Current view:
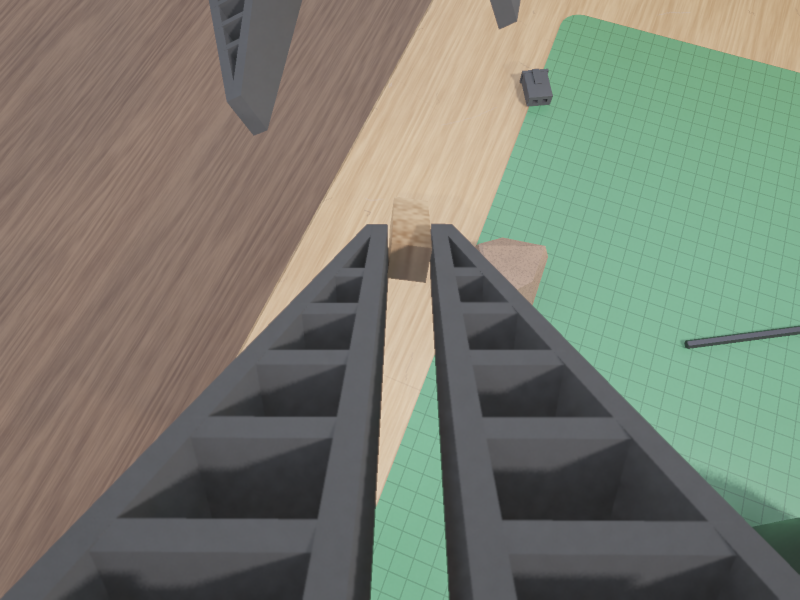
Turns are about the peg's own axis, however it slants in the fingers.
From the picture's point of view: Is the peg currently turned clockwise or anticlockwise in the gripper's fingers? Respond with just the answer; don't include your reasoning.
clockwise
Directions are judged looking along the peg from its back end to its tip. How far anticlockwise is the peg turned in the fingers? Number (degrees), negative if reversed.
-8
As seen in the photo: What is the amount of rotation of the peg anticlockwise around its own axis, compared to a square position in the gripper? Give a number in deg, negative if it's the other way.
-8
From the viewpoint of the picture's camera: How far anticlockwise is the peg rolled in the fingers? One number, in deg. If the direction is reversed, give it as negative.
-8
